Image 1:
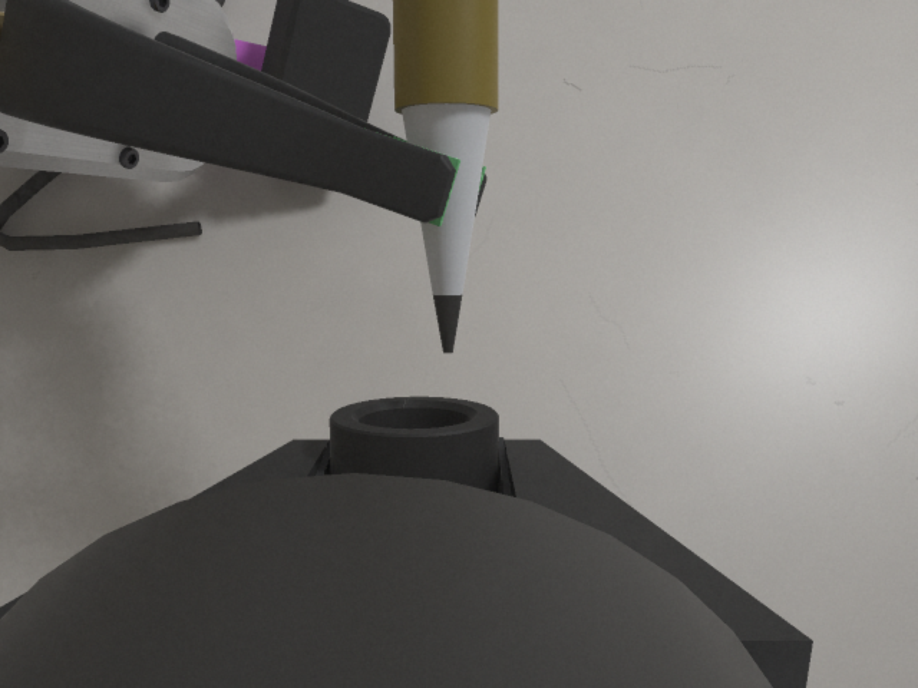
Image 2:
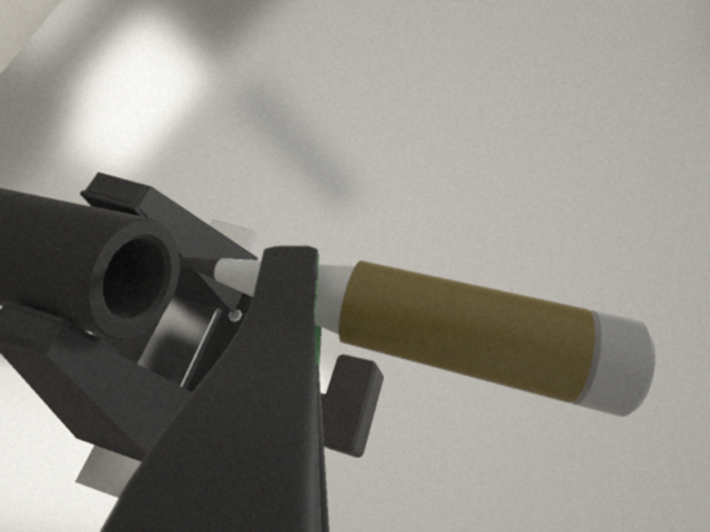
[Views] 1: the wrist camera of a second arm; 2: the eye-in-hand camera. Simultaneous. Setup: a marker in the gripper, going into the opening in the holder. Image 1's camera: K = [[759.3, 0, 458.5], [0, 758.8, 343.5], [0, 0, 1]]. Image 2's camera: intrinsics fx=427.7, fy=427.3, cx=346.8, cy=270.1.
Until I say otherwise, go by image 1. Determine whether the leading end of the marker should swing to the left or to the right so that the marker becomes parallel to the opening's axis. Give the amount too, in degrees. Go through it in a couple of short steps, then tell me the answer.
Leading end at (448, 352)
50 mm back along its center line: (446, 62)
If it were straight, that would be at (447, 63)
The difference has a component of 1.4 px to the left
At about 5.86 px/mm, that's 1.4 / 5.86 = 0.2 mm
Its rear end leans asin(0.2 / 50) = 0° that way
So: 0°
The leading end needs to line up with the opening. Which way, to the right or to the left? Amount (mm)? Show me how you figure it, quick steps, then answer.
Leading end at (448, 352), opening at (414, 413)
Gap along the axis ≈ 10.4 mm
Pushed straight in, it lands at (448, 409)
Its miss has a component of 33.4 px to the right
Scale that way ≈ 5.57 px/mm
Offset = 33.4 / 5.57 = 6.0 mm
So: Left, 6.0 mm
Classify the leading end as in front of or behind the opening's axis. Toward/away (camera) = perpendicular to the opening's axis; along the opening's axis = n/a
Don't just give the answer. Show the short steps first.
Image 1: leading end at (448, 352), opening at (414, 413)
Image 2: leading end at (181, 260), opening at (140, 279)
Let g be the gap along the axis, d the offset away from image 1's camera, and s the offset to the right in image 1
s ≈ 6.0 mm
In image 1 it looks 10.8 mm out along the axis: 0.97 g + 0.23 d - 0.01 s = 10.8
In image 2 it looks 7.2 mm out along the axis: 0.78 g - 0.61 d + 0.17 s = 7.2
Solving: g = 10.4 mm, d = 3.2 mm
So: Behind
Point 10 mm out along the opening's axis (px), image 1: (414, 357)
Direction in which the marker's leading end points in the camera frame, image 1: [0.00, 0.99, 0.15]
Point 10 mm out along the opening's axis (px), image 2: (175, 288)
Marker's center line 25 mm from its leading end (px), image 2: (278, 283)
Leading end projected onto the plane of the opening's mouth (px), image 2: (144, 252)
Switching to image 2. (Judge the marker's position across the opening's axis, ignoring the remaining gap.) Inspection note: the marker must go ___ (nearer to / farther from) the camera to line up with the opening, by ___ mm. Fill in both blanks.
Farther from, 1.2 mm
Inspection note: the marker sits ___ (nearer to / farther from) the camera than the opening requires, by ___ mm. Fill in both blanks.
Nearer to, 1.2 mm
